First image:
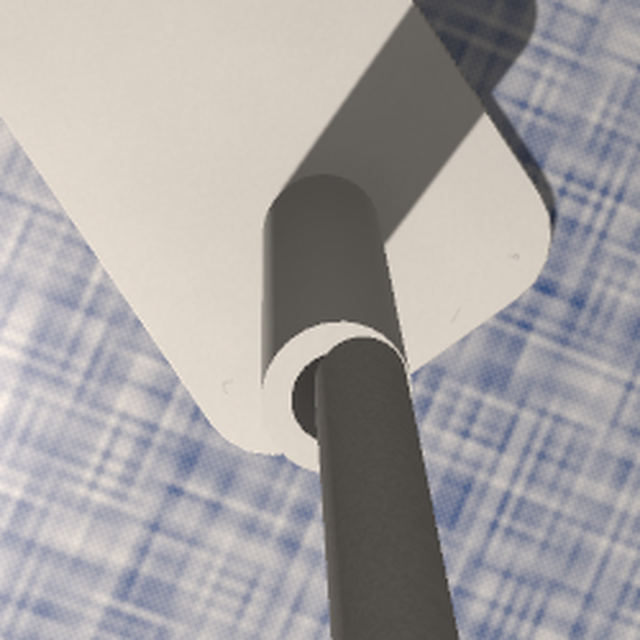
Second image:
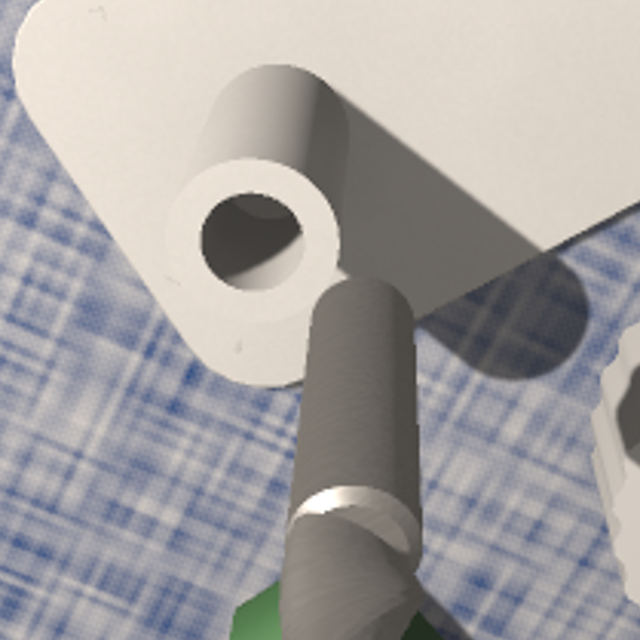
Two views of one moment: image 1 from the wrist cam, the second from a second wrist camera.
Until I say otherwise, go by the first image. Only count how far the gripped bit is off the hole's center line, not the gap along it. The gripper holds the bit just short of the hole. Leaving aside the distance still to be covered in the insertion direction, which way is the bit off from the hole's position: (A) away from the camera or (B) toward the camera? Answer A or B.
B
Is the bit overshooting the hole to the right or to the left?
right
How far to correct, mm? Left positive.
2.8 mm
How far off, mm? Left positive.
-2.8 mm
